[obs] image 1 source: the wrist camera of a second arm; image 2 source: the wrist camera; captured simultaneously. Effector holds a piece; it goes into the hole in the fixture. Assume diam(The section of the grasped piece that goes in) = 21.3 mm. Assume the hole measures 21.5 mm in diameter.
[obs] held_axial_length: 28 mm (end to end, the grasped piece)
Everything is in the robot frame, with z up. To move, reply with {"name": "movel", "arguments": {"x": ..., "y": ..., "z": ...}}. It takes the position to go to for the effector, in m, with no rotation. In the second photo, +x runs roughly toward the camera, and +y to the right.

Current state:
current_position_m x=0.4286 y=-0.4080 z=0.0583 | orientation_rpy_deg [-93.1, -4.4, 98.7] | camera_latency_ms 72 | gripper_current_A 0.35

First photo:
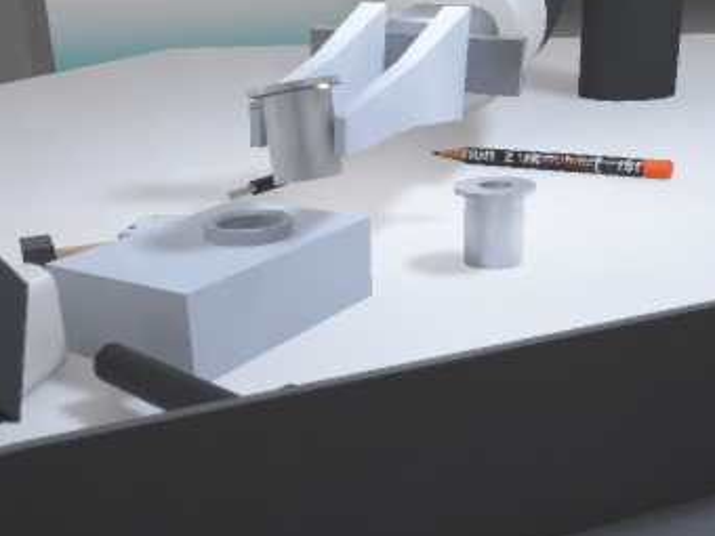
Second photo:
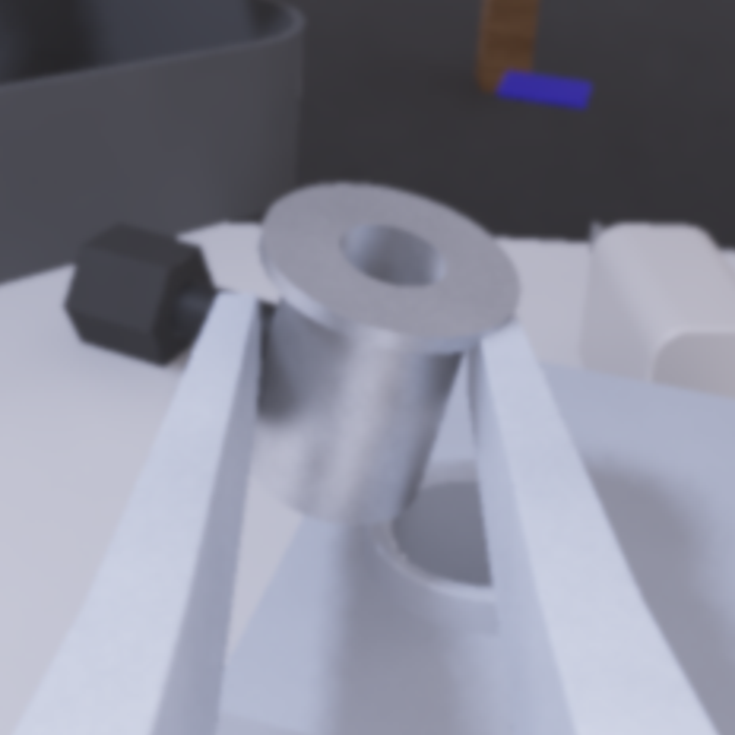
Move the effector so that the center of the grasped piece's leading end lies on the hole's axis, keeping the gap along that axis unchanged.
{"name": "movel", "arguments": {"x": 0.4198, "y": -0.3904, "z": 0.0583}}
